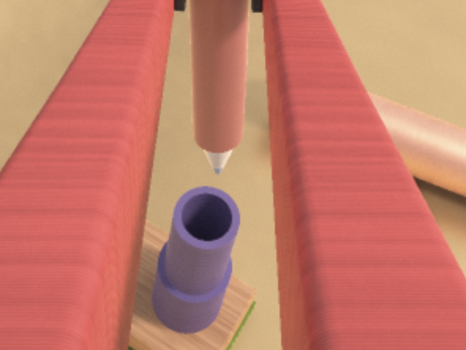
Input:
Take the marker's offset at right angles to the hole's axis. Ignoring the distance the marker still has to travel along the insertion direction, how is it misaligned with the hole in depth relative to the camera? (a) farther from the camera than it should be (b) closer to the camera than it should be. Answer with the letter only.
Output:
a
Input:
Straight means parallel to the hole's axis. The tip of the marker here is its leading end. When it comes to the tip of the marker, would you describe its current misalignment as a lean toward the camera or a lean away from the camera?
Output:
Away
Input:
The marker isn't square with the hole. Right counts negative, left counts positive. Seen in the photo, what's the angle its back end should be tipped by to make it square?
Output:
-7°
